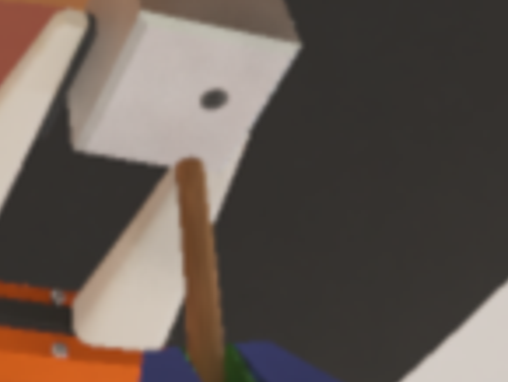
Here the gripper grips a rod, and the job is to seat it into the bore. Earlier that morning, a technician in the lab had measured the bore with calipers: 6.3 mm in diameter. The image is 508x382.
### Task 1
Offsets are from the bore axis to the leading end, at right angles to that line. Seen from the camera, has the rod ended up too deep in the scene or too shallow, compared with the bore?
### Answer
Too shallow

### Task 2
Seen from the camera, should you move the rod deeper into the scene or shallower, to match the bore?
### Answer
Deeper

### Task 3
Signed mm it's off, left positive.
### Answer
7.6 mm

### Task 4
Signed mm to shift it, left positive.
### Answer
-7.6 mm

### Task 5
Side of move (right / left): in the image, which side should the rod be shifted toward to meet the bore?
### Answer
Right

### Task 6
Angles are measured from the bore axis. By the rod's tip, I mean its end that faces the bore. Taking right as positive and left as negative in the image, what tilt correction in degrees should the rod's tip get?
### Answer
-5°

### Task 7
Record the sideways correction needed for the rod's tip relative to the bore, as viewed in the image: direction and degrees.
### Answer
Left, 5°
